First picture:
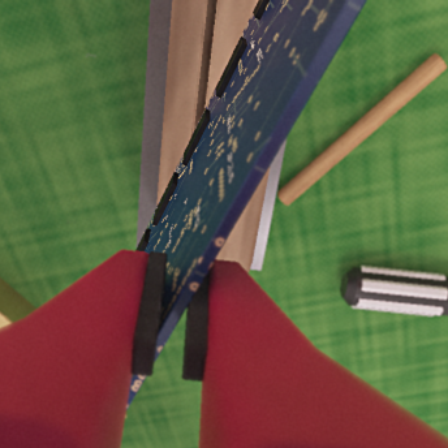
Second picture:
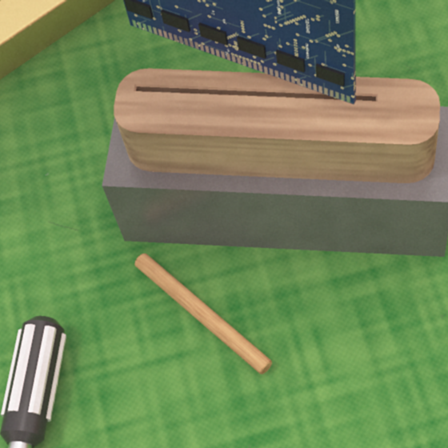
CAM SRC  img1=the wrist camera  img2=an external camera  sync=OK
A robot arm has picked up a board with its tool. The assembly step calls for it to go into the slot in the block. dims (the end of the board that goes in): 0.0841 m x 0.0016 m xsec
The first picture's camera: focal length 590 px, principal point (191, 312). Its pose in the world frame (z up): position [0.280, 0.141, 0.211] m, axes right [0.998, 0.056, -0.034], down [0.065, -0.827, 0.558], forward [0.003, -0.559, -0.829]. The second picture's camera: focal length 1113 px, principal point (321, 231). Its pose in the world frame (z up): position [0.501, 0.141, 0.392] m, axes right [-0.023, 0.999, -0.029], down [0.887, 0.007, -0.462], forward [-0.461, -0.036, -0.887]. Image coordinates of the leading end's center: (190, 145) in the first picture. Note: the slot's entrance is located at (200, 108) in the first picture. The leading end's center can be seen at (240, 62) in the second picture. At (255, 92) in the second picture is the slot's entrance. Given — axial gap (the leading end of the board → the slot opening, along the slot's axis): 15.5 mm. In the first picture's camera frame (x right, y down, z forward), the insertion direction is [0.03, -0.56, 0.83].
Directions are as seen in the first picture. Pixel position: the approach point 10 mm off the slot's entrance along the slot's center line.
(199, 121)
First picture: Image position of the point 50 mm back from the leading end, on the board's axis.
(178, 258)
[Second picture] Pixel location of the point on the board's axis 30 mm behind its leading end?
(231, 5)
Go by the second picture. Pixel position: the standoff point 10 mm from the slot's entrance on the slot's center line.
(252, 76)
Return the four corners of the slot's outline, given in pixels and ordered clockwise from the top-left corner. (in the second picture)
(140, 85), (371, 95), (371, 99), (140, 90)
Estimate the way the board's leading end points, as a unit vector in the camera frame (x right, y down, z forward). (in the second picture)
[0.03, 0.46, 0.89]
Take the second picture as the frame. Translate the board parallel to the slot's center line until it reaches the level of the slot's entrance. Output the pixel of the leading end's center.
(244, 89)
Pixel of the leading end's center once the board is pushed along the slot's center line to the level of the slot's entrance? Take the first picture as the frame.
(193, 124)
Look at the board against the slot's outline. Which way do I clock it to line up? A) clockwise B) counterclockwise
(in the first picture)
B
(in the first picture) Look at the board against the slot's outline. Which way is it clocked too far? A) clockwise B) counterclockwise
A
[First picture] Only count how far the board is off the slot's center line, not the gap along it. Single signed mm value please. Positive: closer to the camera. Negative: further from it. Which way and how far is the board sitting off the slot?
-3.8
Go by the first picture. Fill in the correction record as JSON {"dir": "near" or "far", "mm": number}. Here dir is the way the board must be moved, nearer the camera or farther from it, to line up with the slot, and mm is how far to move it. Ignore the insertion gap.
{"dir": "near", "mm": 3.8}
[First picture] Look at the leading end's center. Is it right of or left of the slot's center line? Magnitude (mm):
Left, 1.5 mm
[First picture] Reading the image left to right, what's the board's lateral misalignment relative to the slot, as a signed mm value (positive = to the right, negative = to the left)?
-1.5 mm
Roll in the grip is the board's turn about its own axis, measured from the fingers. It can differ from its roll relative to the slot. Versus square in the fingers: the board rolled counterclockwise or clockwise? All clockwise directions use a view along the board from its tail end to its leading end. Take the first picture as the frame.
Clockwise
